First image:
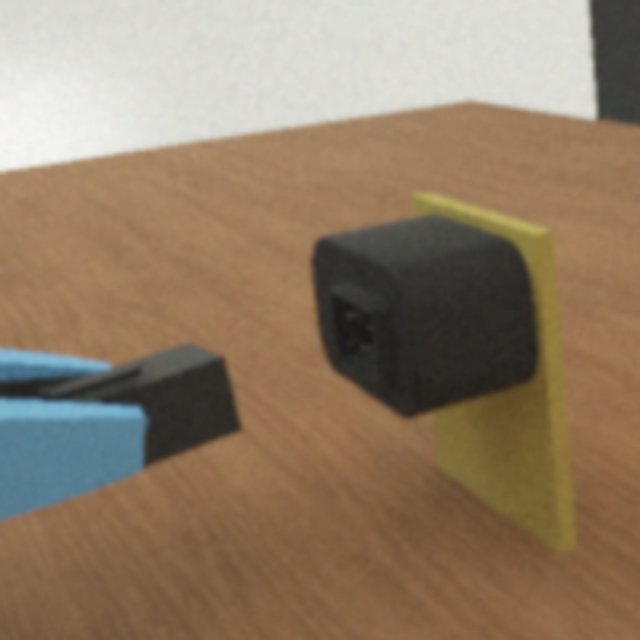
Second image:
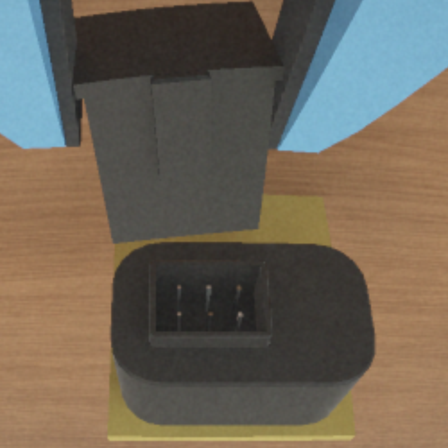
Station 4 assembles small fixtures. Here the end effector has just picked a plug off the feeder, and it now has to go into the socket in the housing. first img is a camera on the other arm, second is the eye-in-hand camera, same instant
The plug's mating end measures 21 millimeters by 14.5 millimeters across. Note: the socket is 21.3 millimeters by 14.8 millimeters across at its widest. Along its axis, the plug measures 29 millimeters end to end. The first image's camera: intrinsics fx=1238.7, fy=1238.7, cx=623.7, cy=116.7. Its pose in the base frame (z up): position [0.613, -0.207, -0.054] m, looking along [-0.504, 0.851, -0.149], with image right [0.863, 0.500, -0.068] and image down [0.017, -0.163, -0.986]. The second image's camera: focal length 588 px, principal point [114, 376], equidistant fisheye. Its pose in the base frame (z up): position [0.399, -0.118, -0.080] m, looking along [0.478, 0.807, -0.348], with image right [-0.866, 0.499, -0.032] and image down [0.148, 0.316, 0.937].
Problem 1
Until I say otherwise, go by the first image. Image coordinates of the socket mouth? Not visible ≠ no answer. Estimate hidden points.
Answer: [353, 337]

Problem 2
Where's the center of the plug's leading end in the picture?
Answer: [216, 384]

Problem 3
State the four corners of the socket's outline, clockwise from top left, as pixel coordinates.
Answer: [330, 293], [370, 314], [377, 384], [337, 359]

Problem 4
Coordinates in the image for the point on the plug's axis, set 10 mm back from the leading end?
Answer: [163, 402]

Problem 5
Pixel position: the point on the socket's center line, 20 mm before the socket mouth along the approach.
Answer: [259, 361]

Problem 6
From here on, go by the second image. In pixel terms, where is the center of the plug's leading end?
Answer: [179, 200]

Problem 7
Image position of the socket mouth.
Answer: [210, 296]

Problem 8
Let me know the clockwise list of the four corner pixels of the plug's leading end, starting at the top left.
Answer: [107, 174], [239, 161], [258, 230], [112, 245]

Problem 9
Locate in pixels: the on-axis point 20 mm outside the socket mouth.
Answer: [217, 240]

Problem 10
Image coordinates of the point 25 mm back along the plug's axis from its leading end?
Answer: [172, 63]

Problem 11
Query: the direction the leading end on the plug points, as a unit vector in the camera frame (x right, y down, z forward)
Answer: [0.12, 0.42, 0.90]

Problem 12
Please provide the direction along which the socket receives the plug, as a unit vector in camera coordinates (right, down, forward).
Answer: [0.08, 0.35, 0.93]

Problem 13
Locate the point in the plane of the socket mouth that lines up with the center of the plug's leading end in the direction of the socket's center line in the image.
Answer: [177, 296]

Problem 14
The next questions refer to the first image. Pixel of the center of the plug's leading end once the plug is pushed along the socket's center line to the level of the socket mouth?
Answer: [365, 345]

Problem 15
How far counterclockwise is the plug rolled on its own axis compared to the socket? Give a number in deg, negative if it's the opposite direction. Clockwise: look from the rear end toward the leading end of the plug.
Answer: 6

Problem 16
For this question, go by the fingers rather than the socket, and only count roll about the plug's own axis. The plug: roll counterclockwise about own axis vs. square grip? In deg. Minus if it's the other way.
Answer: 4

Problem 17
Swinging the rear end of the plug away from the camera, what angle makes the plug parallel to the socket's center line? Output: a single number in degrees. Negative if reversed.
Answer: 0

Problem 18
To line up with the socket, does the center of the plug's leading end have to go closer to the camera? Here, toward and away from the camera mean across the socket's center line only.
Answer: no

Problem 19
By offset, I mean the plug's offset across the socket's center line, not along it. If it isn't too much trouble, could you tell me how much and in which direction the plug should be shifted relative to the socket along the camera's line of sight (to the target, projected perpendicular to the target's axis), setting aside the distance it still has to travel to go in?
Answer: 5.9 mm away from the camera

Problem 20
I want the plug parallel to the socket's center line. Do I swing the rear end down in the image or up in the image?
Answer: up

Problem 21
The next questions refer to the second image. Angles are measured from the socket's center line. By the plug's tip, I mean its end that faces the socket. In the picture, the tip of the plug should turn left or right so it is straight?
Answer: left

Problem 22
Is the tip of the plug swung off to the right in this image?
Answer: Yes.
